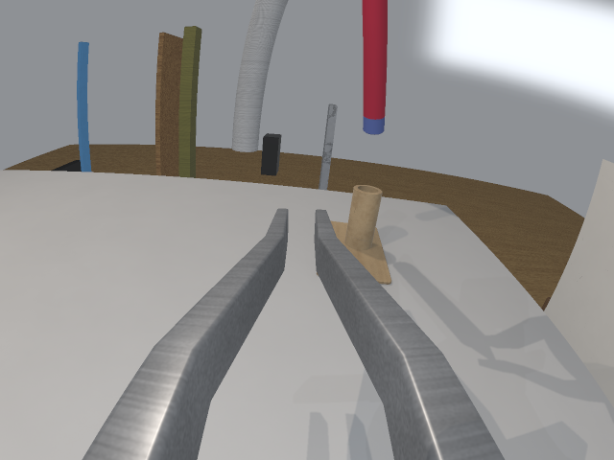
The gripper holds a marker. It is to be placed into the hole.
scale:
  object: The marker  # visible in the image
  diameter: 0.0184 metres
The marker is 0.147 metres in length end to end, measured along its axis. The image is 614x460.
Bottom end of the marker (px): x=373, y=130
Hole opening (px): x=368, y=189
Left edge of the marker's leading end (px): x=364, y=129
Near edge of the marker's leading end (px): x=373, y=134
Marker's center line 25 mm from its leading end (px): x=374, y=103
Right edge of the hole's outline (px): x=378, y=191
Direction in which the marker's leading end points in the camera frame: [0.08, 0.71, 0.70]
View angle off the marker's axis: 64°
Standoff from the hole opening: 52.5 mm
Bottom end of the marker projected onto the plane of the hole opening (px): x=364, y=188

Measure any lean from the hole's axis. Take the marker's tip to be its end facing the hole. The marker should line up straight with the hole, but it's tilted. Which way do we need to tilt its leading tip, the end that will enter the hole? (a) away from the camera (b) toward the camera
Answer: b

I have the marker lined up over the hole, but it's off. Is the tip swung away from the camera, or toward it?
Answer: Away from the camera.

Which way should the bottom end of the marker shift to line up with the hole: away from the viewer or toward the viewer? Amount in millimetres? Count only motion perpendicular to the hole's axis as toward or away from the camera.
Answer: Unclear from this view: somewhere between 8.0 mm toward and 7.0 mm away. A closer look or another angle would help.

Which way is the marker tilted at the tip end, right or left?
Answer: Right

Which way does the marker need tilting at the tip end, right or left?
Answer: Left
